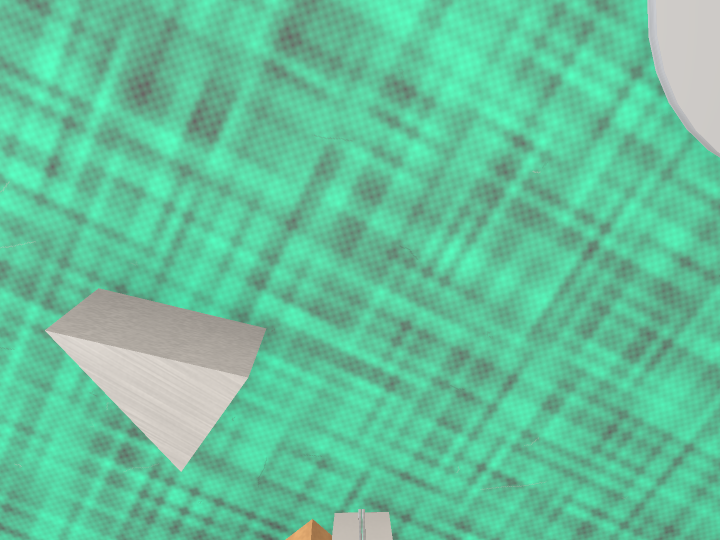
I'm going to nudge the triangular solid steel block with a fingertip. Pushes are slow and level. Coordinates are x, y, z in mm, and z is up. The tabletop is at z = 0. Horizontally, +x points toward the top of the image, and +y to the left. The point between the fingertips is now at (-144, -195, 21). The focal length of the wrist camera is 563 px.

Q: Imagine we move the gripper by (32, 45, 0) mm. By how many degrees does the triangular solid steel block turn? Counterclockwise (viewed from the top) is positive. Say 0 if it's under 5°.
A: -26

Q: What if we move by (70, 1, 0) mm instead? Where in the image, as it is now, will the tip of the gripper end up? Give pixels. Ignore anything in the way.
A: (356, 285)
